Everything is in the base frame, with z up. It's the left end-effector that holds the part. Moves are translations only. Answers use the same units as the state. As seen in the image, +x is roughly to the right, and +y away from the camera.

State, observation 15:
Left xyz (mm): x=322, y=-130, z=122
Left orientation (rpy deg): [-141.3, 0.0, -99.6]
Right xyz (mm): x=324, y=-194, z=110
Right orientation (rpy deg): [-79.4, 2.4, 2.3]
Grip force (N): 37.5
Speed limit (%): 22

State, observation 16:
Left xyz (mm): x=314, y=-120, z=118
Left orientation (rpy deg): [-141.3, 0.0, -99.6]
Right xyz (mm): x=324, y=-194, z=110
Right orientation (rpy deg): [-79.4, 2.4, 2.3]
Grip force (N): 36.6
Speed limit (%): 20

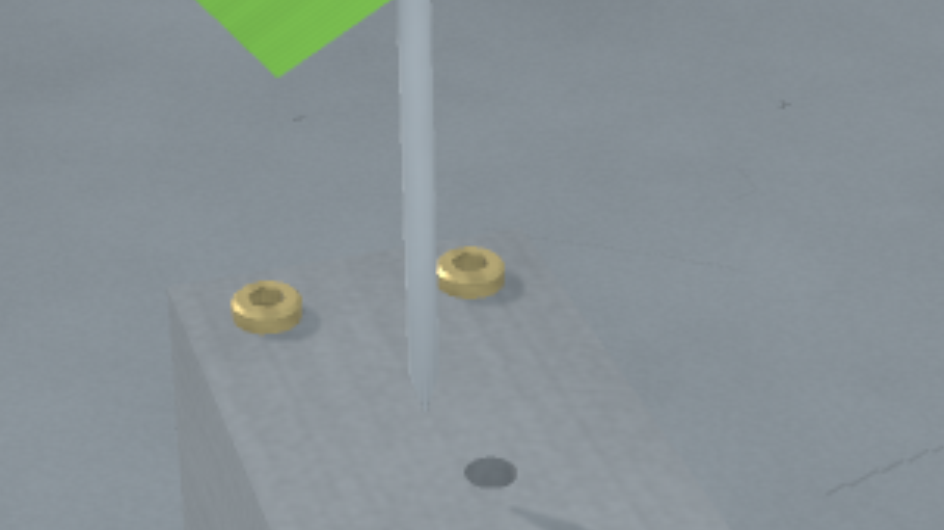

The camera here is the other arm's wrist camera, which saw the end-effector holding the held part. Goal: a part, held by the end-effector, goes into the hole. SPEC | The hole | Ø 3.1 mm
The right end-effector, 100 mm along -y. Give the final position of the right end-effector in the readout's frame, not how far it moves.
x=324, y=-294, z=110
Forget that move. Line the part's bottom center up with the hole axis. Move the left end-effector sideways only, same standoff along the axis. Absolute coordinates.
x=318, y=-120, z=118
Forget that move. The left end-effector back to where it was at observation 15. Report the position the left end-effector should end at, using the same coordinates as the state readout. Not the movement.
x=322, y=-130, z=122
